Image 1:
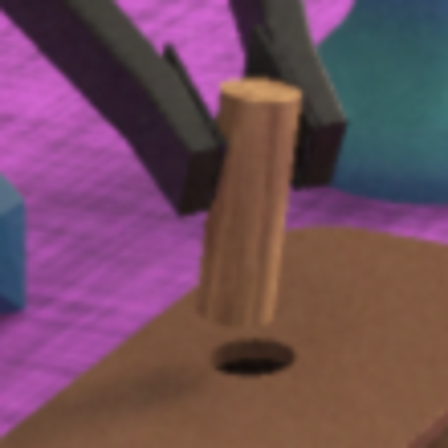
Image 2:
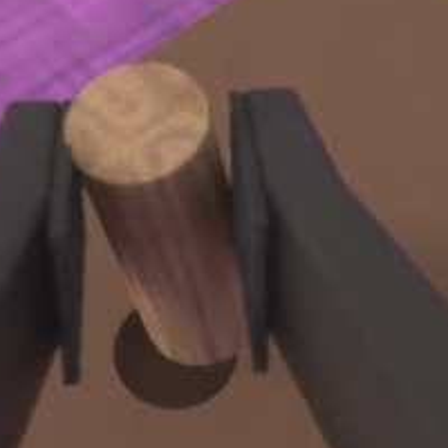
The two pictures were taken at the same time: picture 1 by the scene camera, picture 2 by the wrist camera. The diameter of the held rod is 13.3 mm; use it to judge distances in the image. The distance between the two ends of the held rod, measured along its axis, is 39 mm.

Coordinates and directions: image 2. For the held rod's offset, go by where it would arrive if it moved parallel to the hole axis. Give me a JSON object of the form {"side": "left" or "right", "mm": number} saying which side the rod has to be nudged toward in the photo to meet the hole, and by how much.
{"side": "left", "mm": 3}
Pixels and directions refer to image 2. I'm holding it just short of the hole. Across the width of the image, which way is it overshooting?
To the right.
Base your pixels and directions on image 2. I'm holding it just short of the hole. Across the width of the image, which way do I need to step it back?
To the left.
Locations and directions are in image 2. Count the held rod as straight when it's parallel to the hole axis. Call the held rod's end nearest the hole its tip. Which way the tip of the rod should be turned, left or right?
It should be turned to the left.
